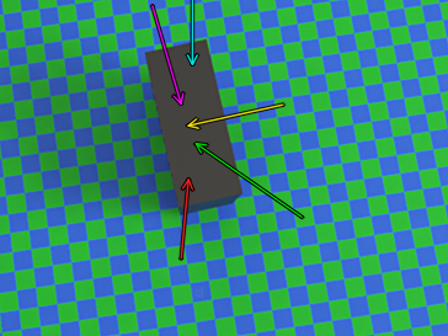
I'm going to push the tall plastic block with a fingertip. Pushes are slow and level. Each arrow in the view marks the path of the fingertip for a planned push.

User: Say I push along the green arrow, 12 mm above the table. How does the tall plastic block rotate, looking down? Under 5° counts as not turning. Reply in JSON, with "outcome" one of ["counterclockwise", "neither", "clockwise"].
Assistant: {"outcome": "clockwise"}
